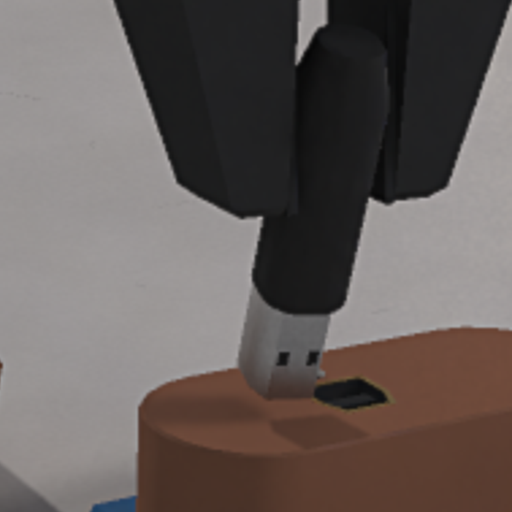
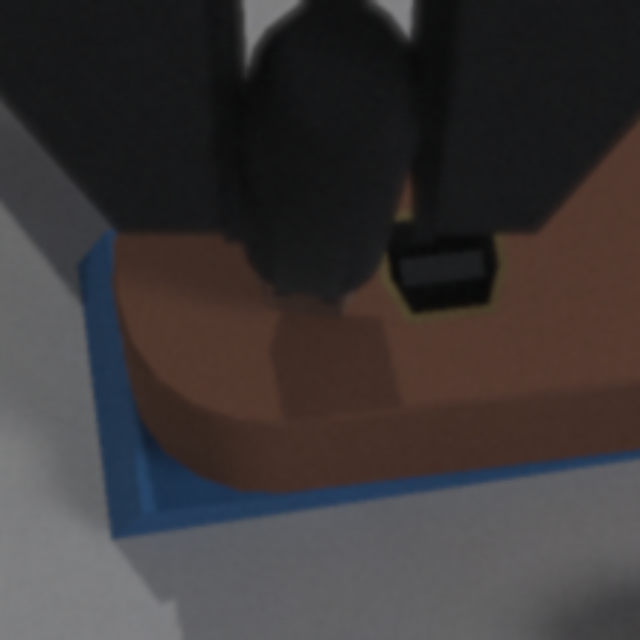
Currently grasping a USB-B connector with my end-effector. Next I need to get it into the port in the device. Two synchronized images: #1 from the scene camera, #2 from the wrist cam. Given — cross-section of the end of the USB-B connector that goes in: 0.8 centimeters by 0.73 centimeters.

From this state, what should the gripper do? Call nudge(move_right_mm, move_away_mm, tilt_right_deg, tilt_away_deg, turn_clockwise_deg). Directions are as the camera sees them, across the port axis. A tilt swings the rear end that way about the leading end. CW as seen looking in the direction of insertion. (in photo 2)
nudge(10.1, 3.3, -3, 13, -15)
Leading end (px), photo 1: (279, 382)
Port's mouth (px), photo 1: (349, 394)
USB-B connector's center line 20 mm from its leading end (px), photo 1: (311, 228)
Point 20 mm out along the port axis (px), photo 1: (360, 228)
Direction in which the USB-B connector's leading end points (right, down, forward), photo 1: [-0.21, 0.75, 0.63]
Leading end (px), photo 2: (309, 266)
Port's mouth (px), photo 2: (443, 263)
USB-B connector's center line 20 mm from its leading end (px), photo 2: (320, 188)
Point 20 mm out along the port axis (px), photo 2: (468, 119)
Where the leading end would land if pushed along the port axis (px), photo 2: (308, 288)
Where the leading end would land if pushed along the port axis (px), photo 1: (277, 412)
